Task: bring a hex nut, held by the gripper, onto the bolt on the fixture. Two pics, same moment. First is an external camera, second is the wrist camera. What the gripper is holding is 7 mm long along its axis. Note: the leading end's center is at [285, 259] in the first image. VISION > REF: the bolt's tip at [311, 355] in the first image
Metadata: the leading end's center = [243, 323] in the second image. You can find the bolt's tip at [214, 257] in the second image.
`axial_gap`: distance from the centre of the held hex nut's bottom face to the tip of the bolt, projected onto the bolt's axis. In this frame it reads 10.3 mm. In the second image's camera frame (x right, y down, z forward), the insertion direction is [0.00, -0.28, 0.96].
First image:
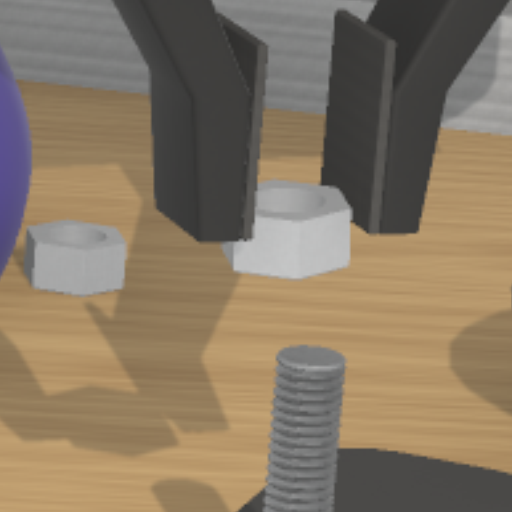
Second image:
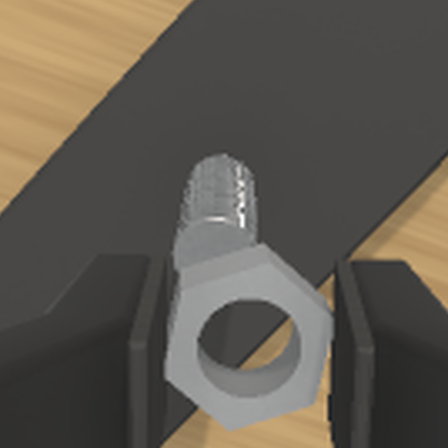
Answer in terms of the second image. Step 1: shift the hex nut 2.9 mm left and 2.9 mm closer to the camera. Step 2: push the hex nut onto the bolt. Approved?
No. Swing the hex nut's tail end 4° left, pivoting on its leading end. Then make that move, and slide it straight on.
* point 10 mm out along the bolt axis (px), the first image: [319, 268]
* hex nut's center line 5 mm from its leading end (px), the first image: [286, 215]
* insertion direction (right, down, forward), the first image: [-0.06, 0.94, 0.35]
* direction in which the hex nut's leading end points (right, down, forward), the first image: [0.00, 0.92, 0.38]
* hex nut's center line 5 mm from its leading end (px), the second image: [247, 341]
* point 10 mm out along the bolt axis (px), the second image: [211, 288]
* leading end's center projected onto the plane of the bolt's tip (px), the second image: [244, 288]
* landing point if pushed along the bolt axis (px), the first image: [277, 348]
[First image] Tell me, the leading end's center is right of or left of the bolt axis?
left
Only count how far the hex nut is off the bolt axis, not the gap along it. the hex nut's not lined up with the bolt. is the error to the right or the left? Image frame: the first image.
to the left
